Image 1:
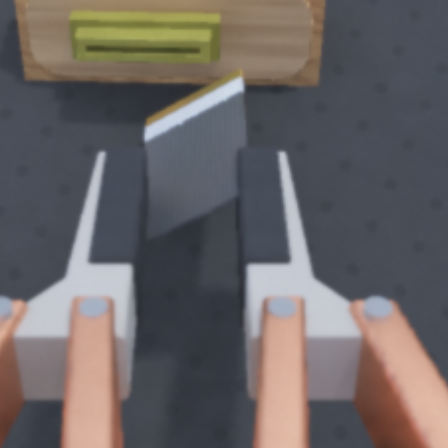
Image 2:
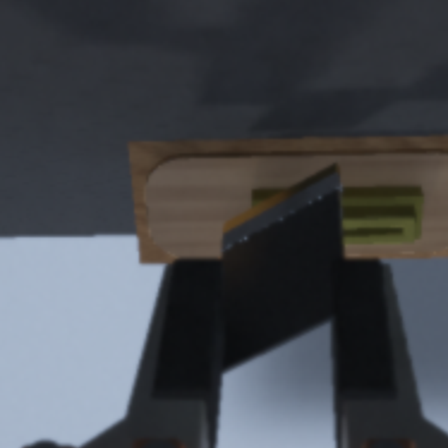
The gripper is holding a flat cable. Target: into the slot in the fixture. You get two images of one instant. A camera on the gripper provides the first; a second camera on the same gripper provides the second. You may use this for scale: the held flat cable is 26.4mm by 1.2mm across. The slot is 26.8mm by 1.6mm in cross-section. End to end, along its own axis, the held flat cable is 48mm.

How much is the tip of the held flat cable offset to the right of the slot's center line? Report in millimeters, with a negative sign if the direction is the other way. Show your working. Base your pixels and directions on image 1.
Tip at [193, 96], slot at [143, 50]
Gap along the axis ≈ 2.6 mm
Pushed straight in, it lands at [194, 90]
Its miss has a component of 56.7 px to the right
Scale that way ≈ 4.19 px/mm
Offset = 56.7 / 4.19 = 13.5 mm
=> +13.5

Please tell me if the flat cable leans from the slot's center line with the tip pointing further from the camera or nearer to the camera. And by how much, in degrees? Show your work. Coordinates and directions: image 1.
If it were straight, the flat cable would be seen about 31° from end-on
It's seen about 30° from end-on
Its rear end leans 31 - 30 = 1° nearer to the camera, so its tip points further from the camera
=> 1 deg further

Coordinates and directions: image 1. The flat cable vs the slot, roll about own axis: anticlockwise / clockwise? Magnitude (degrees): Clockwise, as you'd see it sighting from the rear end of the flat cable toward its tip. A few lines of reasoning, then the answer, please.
Across its tip, its midline runs from [148, 120] to [241, 70]
Matched to the slot, that would run from [138, 96] to [248, 96]
So it's rolled about 32° anticlockwise
=> 32 deg anticlockwise

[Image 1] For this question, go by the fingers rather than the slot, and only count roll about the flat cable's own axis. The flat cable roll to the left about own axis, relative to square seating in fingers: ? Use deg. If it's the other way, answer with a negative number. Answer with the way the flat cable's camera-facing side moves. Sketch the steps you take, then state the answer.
Across its tip, its midline runs from [148, 120] to [241, 70]
Square in the fingers, that would run from [138, 96] to [248, 96]
So it's rolled about 32° to the left
=> +32

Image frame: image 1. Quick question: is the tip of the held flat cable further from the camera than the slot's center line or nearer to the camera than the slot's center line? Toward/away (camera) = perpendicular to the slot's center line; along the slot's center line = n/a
Further

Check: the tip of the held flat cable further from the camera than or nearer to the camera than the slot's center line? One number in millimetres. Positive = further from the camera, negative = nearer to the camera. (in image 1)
+8.7

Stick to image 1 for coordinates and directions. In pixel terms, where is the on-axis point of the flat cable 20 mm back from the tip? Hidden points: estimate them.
[192, 141]

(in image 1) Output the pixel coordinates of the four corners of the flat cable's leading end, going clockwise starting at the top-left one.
[146, 119], [239, 68], [242, 72], [149, 122]

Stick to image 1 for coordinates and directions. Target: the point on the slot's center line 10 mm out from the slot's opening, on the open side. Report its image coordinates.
[138, 71]

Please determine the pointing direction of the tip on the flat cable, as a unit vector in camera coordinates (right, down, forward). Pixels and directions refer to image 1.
[0.00, -0.57, 0.82]

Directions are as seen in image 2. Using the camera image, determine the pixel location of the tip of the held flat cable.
[280, 195]

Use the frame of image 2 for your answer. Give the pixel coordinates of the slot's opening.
[339, 232]

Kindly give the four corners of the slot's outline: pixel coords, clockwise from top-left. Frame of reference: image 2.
[273, 230], [404, 227], [403, 234], [273, 237]

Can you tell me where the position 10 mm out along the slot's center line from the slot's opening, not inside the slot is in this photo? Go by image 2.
[342, 259]

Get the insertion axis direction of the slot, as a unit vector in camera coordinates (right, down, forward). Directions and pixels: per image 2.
[-0.04, -0.56, 0.83]

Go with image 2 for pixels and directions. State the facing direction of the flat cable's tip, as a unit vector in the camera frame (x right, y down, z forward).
[0.00, -0.57, 0.82]

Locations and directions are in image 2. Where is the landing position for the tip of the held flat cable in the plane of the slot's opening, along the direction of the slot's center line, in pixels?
[280, 188]

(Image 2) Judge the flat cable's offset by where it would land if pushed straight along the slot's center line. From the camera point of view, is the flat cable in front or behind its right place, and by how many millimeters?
In front, 11.7 mm
